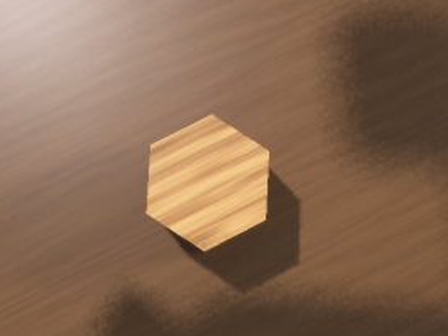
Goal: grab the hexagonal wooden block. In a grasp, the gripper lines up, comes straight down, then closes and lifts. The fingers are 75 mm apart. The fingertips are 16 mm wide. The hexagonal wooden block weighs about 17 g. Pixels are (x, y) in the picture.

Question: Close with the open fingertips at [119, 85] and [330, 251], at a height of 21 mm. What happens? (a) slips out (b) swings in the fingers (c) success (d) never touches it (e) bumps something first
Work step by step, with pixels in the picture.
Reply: Way in: clear.
The fingers overlap it by 12 mm from their tips.
Width at the pads: 35 mm
Once gripped, the pads press on it head-on.
Weight: about 17 g
Center of mass: [209, 186], 6 mm horizontally from the middle of where it's gripped
The pads can hold that.
Answer: c
